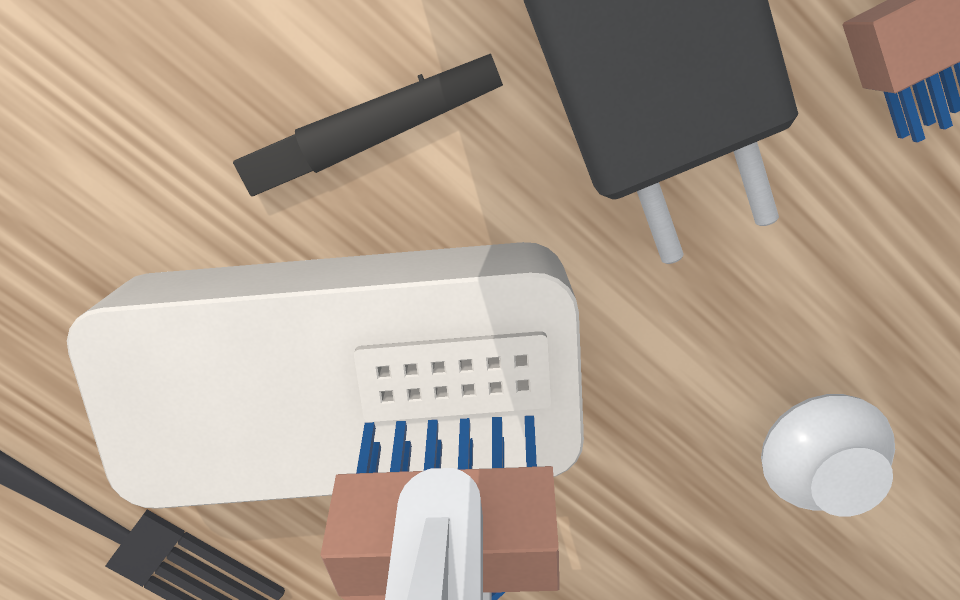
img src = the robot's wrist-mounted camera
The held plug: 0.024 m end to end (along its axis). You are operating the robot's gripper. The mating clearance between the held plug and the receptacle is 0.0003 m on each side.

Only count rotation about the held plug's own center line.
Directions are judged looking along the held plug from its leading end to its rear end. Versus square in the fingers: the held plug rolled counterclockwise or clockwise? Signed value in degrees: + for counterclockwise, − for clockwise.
0

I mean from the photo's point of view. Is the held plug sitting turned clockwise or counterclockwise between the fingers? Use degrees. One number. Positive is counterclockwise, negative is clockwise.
0
